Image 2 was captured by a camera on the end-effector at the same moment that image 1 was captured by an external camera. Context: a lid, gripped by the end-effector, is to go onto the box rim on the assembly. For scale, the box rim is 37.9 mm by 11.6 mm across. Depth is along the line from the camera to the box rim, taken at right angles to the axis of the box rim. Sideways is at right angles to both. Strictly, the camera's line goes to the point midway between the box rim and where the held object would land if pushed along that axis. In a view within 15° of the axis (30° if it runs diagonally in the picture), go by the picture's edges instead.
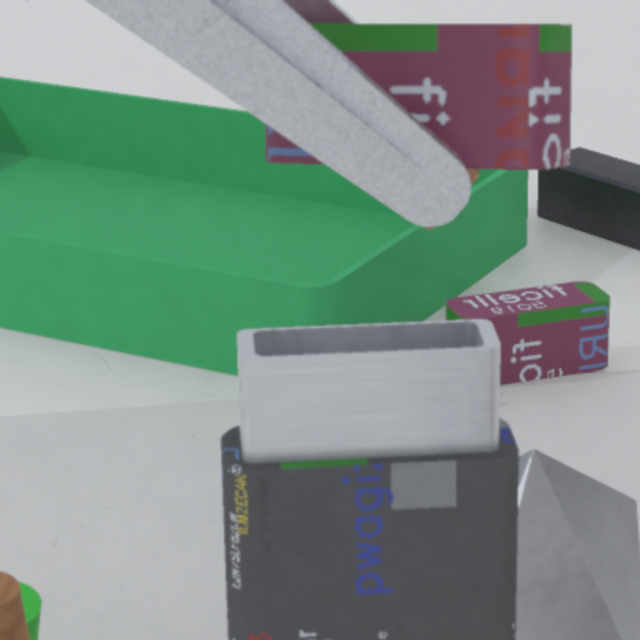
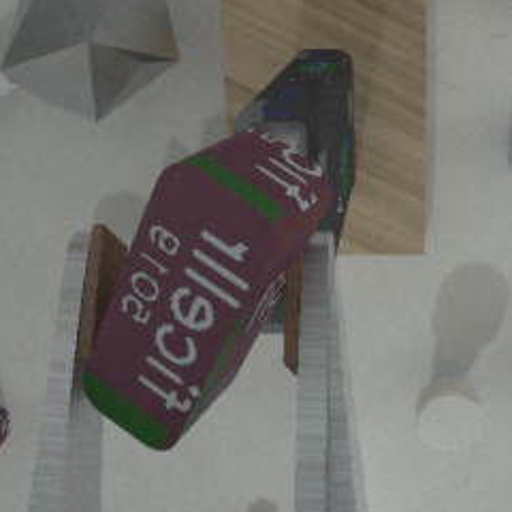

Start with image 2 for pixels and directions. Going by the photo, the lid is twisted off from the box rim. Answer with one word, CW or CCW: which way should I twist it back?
CCW
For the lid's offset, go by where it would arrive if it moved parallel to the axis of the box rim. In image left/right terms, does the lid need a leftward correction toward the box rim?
No
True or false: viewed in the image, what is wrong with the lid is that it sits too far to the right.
False
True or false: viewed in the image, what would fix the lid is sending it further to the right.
True
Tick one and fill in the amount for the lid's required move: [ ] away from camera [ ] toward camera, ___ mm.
Away from camera, 6 mm
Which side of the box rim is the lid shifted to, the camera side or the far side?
The camera side, 6 mm.
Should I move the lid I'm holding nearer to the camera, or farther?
I should move it farther.
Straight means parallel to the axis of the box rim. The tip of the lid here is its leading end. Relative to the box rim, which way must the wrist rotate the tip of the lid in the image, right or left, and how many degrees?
Left, 13.4 degrees
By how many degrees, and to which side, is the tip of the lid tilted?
13.4° to the right
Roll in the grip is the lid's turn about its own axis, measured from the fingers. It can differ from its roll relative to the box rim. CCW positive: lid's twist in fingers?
-29.8°
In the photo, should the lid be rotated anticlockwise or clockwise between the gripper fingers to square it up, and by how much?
It should be rotated 29.8° anticlockwise between the fingers.
